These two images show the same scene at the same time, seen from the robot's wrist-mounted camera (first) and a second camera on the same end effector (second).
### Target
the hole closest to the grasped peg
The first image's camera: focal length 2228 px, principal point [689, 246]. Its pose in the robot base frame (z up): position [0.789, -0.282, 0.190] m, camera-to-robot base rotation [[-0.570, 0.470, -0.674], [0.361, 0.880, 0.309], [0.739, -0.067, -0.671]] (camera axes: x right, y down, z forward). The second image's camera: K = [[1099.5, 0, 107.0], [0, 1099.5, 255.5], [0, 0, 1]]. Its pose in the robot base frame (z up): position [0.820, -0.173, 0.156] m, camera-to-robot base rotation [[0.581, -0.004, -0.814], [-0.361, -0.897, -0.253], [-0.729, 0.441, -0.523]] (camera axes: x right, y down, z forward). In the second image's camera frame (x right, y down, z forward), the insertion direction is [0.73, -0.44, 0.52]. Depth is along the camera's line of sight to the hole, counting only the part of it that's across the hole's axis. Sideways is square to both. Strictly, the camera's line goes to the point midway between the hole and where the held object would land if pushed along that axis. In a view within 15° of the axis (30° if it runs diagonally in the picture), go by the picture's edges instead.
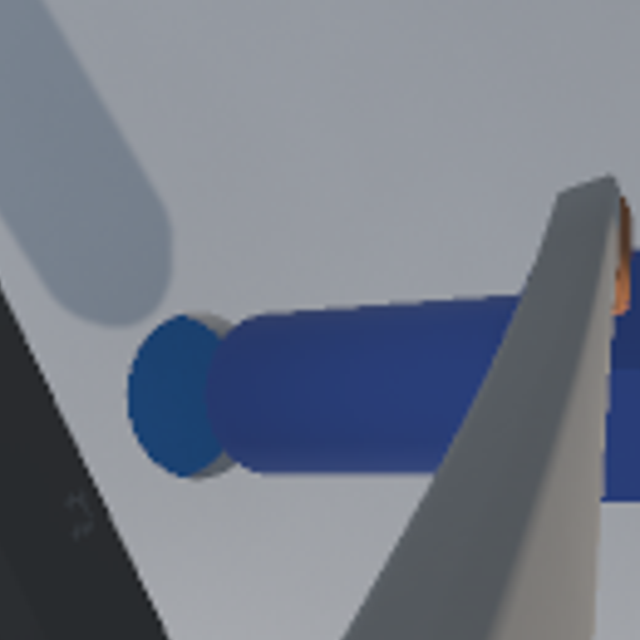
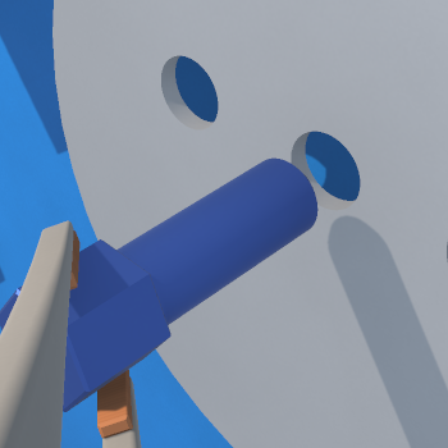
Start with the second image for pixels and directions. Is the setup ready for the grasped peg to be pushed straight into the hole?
Yes. It's lined up and straight, so slide it straight in.
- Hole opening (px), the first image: [198, 395]
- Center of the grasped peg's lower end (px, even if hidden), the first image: [263, 394]
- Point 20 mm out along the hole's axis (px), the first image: [337, 390]
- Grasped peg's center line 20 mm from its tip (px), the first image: [411, 388]
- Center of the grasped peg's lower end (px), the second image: [289, 193]
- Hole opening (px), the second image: [324, 171]
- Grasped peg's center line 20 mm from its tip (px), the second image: [211, 243]
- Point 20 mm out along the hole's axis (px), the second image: [250, 219]
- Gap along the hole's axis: 10 mm
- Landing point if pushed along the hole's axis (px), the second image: [324, 170]
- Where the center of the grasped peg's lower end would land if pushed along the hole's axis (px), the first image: [198, 396]

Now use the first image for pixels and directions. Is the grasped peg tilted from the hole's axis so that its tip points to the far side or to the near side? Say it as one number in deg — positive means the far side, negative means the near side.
0
